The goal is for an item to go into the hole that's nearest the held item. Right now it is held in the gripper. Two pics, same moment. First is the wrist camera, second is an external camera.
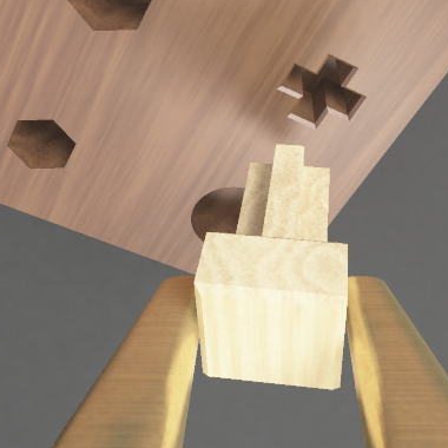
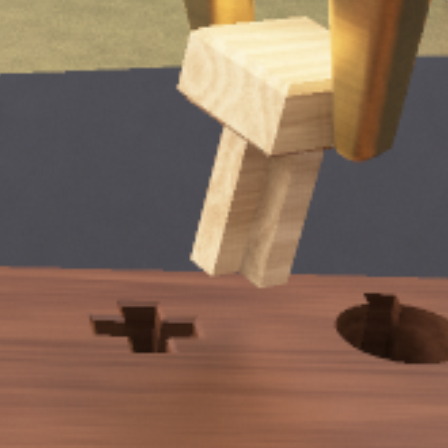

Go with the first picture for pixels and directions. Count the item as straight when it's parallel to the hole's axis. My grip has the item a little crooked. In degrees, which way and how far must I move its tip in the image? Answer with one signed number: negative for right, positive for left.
6°

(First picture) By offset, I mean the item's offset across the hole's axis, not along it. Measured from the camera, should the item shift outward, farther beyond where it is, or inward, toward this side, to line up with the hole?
Inward

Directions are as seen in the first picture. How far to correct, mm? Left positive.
-6.5 mm

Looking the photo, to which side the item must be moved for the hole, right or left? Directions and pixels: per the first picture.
Right

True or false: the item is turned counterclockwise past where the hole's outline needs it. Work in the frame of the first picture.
True

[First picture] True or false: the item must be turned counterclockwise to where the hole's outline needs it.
False

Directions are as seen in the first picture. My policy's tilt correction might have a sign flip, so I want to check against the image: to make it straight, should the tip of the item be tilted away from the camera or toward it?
The tip should be tilted away from the camera.

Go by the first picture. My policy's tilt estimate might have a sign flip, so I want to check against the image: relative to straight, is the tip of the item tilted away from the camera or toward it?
The tip is tilted toward the camera.

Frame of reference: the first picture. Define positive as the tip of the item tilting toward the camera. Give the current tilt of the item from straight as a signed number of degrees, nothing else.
2
